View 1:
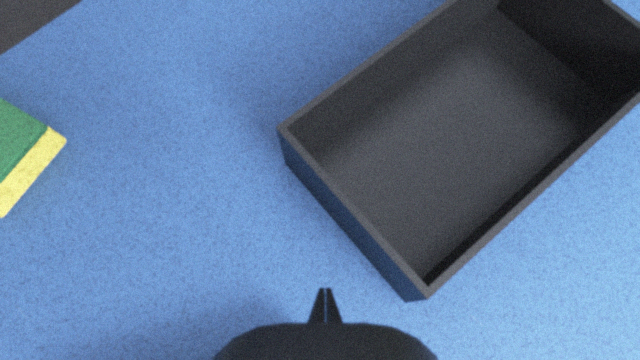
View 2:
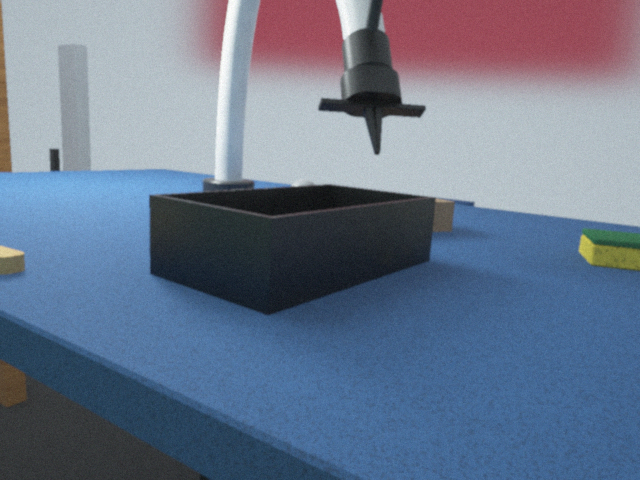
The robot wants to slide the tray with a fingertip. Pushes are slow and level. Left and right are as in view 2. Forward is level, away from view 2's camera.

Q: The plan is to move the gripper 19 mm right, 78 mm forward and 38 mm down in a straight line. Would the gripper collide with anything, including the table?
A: No.
